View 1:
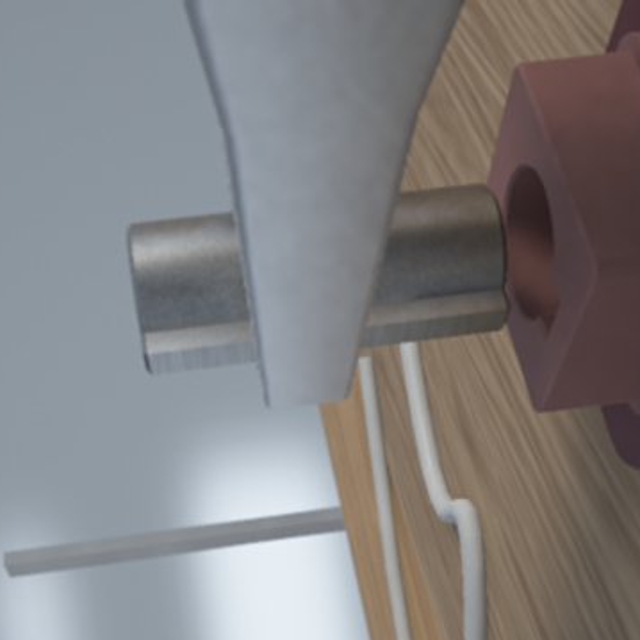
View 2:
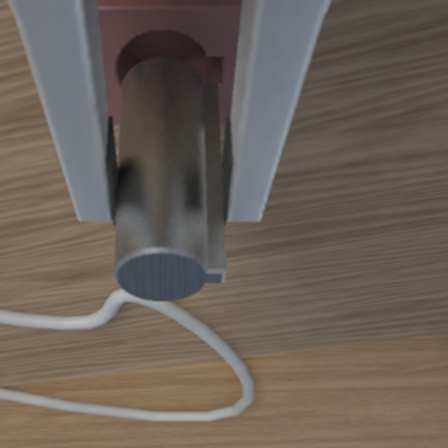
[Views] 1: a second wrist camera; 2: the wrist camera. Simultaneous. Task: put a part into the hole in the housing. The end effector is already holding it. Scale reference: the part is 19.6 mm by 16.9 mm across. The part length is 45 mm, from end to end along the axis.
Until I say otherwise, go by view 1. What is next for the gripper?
It's lined up and straight, so guide it straight in.
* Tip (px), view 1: (487, 250)
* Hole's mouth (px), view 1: (525, 245)
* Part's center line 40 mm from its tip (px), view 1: (179, 288)
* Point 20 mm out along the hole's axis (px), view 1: (374, 264)
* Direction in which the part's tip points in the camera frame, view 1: [0.99, -0.14, 0.07]
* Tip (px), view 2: (162, 90)
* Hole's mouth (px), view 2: (162, 72)
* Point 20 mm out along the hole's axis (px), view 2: (162, 145)
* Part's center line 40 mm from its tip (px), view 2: (161, 252)
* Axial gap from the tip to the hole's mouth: 5.1 mm
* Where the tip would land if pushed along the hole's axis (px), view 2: (162, 72)
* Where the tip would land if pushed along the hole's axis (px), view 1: (525, 246)
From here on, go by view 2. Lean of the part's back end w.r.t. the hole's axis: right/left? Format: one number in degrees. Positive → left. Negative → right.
0
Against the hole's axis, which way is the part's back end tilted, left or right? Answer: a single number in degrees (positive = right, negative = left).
0
